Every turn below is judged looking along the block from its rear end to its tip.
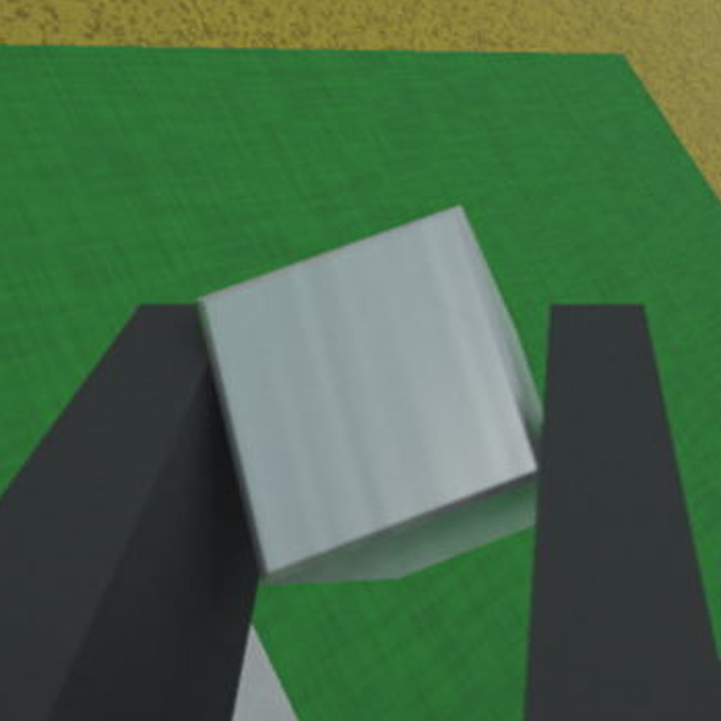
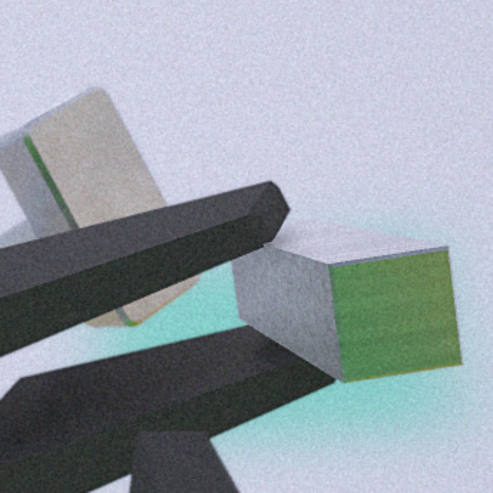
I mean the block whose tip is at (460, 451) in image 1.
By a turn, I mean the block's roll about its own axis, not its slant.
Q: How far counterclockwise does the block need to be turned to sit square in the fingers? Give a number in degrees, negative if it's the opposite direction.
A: -20
